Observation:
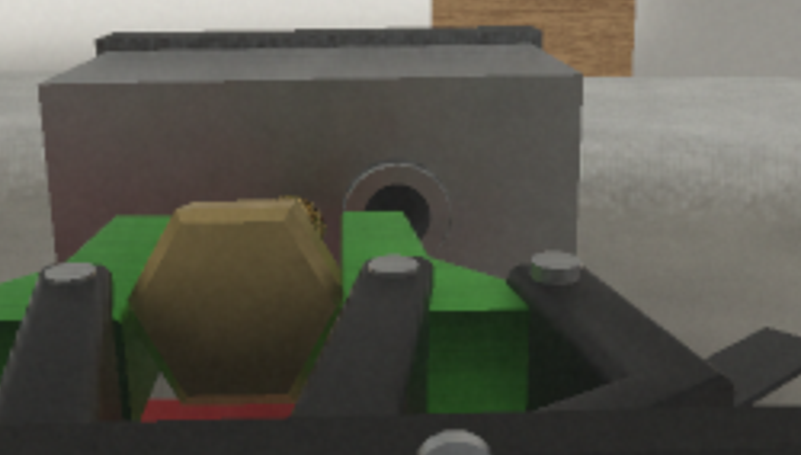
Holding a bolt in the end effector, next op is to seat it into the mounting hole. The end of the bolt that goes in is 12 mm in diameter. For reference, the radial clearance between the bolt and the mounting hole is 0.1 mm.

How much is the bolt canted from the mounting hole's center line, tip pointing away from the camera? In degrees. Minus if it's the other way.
11

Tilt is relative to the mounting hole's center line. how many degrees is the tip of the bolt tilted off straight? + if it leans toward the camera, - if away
-11°

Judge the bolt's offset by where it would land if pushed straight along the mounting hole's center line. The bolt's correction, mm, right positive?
19 mm

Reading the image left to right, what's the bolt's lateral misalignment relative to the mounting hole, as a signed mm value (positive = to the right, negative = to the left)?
-19 mm

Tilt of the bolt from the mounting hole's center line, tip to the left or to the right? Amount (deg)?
1° right

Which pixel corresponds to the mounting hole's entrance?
x=397, y=217

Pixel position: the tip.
x=291, y=229

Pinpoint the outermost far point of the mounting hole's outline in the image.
x=396, y=249

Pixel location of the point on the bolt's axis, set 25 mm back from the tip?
x=280, y=245

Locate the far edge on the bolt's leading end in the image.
x=290, y=262

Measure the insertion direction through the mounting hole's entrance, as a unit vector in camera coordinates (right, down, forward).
[-0.02, -0.27, 0.96]

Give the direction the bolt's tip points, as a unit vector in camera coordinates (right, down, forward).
[-0.01, -0.08, 1.00]

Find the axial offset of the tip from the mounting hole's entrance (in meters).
0.008

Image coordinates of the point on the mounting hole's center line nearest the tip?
x=399, y=229

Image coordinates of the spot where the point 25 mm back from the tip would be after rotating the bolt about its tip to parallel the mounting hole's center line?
x=281, y=277
